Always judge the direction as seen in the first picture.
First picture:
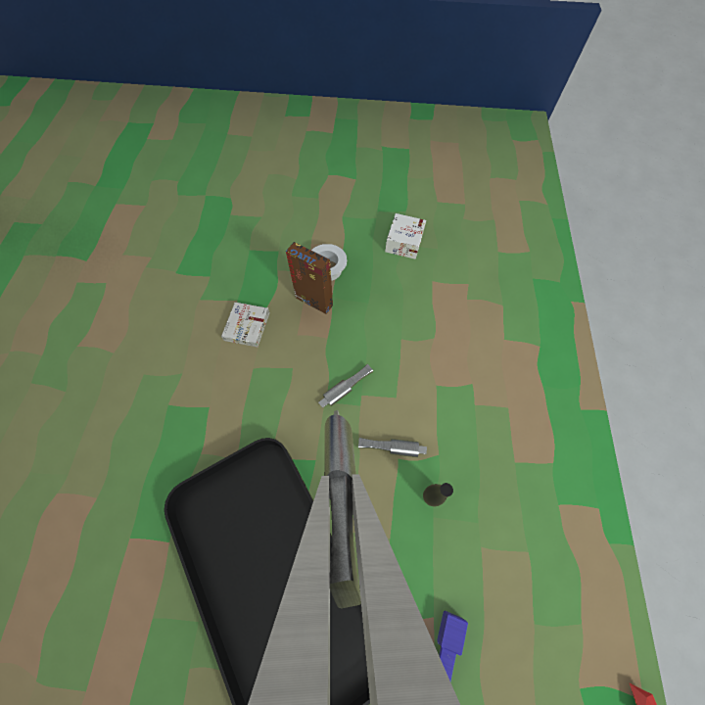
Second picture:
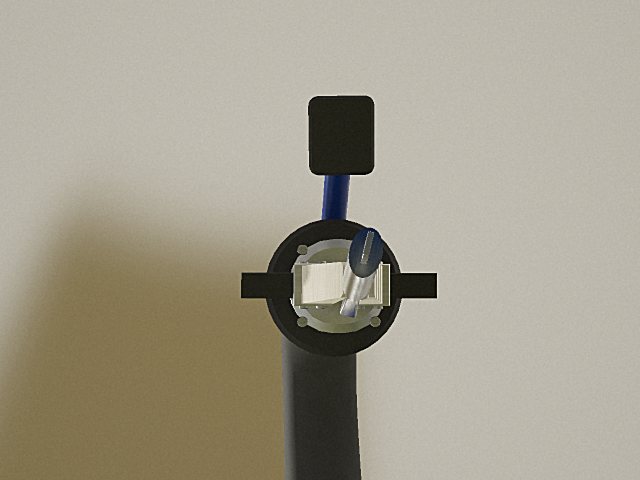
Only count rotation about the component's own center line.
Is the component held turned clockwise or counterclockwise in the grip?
Counterclockwise
